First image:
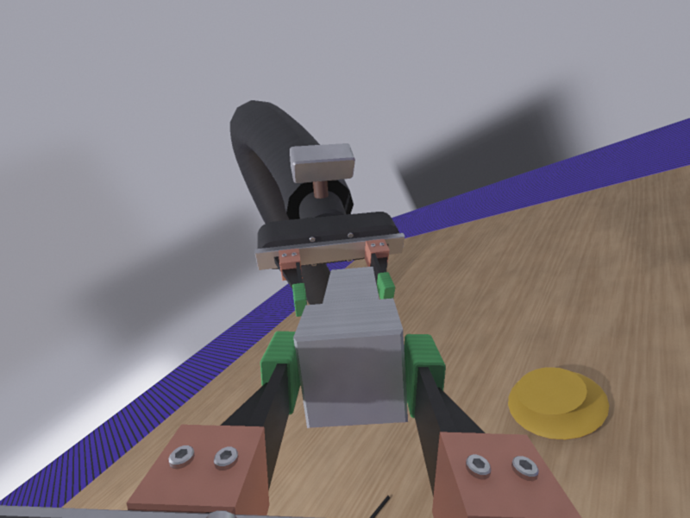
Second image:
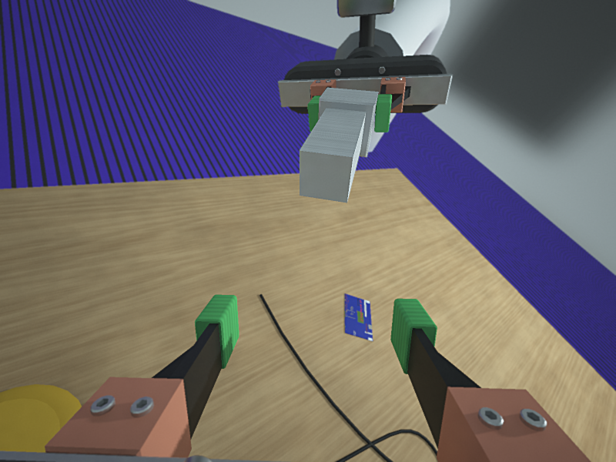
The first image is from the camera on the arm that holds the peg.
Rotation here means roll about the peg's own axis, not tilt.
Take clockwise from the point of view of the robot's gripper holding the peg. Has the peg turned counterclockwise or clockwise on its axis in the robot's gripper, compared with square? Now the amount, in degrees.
Counterclockwise, 6 degrees

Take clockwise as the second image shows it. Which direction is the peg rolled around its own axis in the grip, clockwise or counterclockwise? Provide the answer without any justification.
Clockwise

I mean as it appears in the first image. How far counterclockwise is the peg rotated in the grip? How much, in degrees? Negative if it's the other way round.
6
